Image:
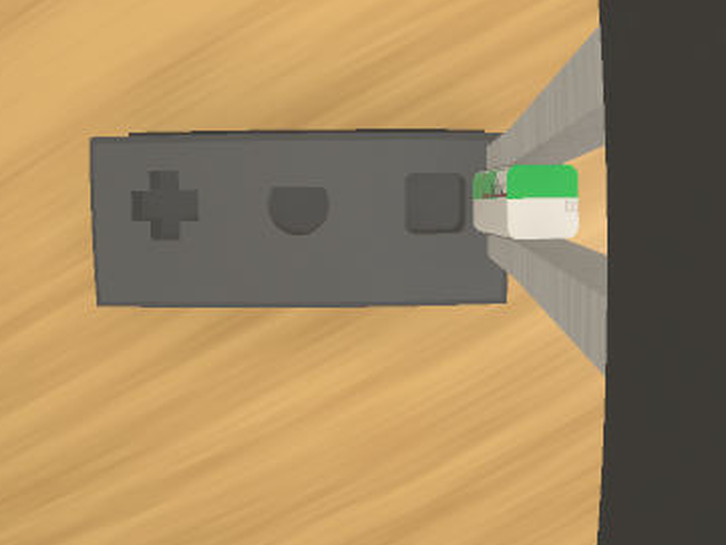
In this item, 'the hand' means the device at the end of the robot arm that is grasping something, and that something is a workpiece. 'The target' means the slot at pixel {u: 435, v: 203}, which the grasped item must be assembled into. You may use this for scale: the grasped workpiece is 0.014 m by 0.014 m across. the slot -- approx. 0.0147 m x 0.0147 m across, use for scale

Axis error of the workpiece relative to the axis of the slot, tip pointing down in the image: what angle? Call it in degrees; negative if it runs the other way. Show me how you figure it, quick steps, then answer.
Tip at (502, 201)
30 mm back along its center line: (535, 201)
If it were straight, that would be at (535, 215)
The difference has a component of 13.4 px up in the image
At about 5.09 px/mm, that's 13.4 / 5.09 = 2.6 mm
Its rear end leans asin(2.6 / 30) = 5° that way, so its tip points down in the image
Answer: 5
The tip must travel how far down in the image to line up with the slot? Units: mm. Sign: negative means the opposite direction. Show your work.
Tip at (502, 201), slot at (435, 203)
Gap along the axis ≈ 4.1 mm
Pushed straight in, it lands at (498, 199)
Its miss has a component of 3.0 px up in the image
Scale that way ≈ 4.14 px/mm
Offset = 3.0 / 4.14 = 0.7 mm
Answer: 0.7
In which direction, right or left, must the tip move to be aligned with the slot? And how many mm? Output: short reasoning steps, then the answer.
Tip at (502, 201), slot at (435, 203)
Gap along the axis ≈ 4.1 mm
Pushed straight in, it lands at (498, 199)
Its miss has a component of 63.2 px right
Scale that way ≈ 4.09 px/mm
Offset = 63.2 / 4.09 = 15.5 mm
Answer: Left, 15.5 mm
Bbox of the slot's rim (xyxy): [404, 172, 465, 234]
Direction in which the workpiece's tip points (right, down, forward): [-0.09, 0.00, 1.00]
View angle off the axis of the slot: 9°
